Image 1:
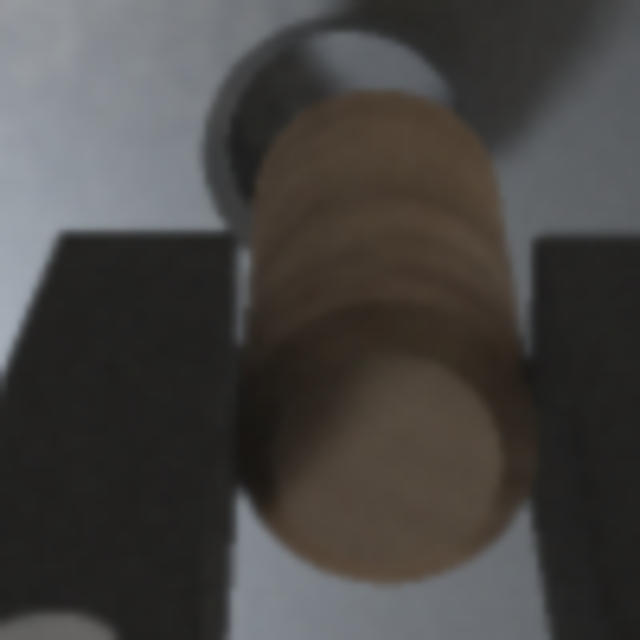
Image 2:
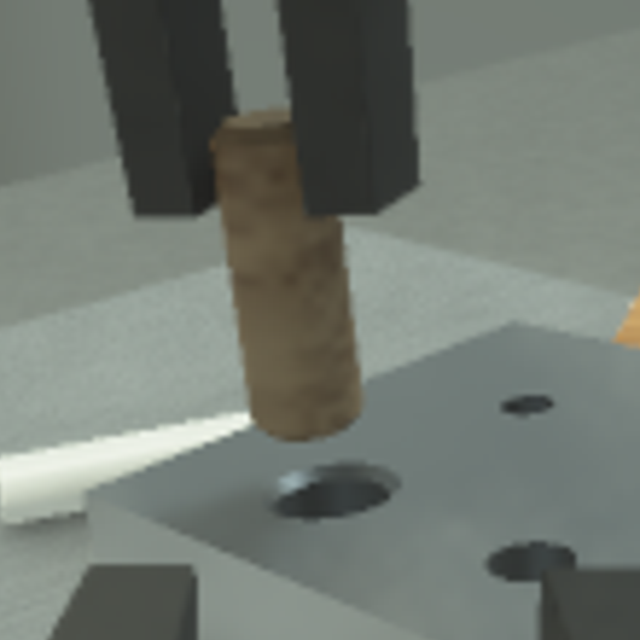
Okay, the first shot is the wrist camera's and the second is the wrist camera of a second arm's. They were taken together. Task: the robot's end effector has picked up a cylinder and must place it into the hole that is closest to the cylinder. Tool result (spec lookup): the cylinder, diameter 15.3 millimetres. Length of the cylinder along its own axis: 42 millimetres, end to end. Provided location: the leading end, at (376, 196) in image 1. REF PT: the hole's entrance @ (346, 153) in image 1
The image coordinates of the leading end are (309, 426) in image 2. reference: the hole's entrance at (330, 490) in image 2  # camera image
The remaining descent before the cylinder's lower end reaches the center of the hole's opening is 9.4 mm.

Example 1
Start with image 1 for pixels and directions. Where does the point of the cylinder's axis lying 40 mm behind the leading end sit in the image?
(386, 447)

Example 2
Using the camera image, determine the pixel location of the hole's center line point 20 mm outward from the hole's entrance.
(347, 254)

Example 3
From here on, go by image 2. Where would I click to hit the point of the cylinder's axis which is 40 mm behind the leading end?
(269, 130)

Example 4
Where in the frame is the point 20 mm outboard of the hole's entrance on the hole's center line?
(312, 351)

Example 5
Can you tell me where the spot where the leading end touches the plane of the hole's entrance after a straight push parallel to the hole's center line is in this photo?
(317, 490)

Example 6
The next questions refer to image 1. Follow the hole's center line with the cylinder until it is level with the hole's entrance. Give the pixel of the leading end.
(374, 151)

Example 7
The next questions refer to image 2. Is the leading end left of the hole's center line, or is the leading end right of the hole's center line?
Left
